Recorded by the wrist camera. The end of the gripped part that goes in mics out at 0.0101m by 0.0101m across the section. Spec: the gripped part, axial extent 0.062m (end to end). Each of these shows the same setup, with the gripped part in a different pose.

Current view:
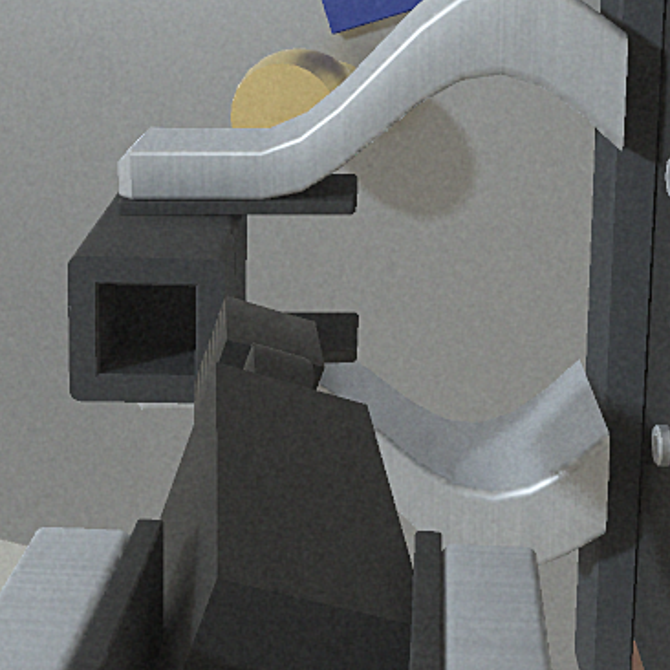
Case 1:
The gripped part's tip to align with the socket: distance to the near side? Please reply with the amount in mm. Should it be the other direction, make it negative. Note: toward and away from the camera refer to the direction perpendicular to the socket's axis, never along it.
-5
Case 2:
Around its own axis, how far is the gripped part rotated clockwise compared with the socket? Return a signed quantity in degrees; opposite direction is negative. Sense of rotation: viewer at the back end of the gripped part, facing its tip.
18

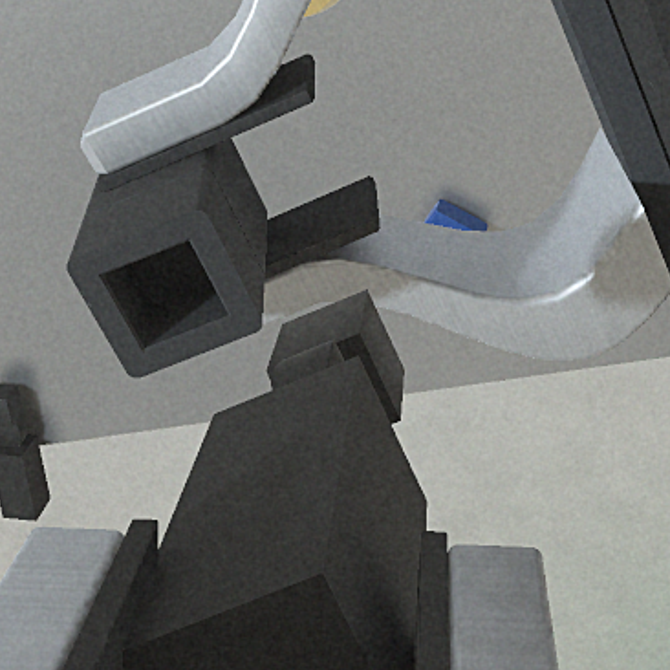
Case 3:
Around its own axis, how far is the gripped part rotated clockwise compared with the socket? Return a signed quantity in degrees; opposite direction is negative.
-2

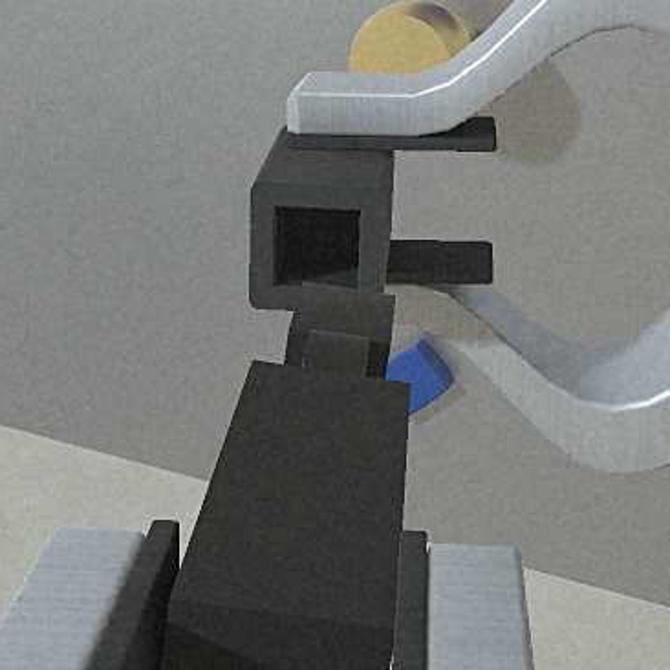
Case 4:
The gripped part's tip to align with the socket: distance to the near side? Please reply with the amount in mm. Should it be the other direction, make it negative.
-2
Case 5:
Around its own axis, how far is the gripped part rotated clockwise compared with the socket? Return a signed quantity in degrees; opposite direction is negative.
6
